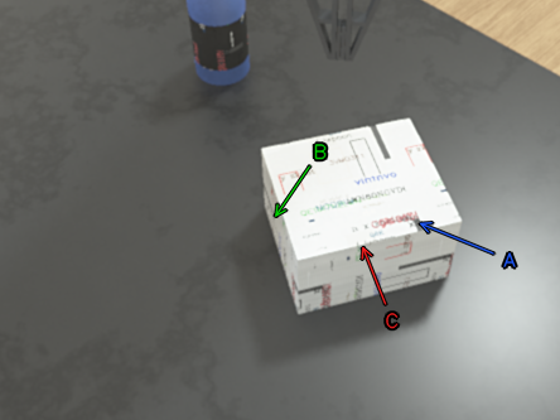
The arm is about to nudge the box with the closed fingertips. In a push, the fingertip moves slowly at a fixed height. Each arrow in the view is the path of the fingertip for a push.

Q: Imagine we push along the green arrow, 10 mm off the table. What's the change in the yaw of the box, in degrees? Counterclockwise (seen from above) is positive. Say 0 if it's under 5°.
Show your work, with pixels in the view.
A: The push goes from (309, 166) to (276, 215).
In the view, it goes mostly down.
The center of mass is at (355, 212). Projected to the push's height, it's at (354, 231).
The push's line passes left of the center of mass.
Pushing down, left of the center of mass, turns it counterclockwise.
Answer: 25
